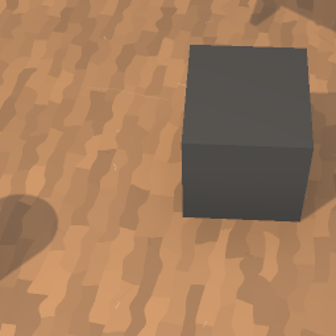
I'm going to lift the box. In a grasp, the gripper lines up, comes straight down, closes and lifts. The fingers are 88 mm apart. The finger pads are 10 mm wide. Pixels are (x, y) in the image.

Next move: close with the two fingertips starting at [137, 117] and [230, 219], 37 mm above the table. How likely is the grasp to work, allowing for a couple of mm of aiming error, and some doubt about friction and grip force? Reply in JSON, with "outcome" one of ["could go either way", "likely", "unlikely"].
{"outcome": "unlikely"}
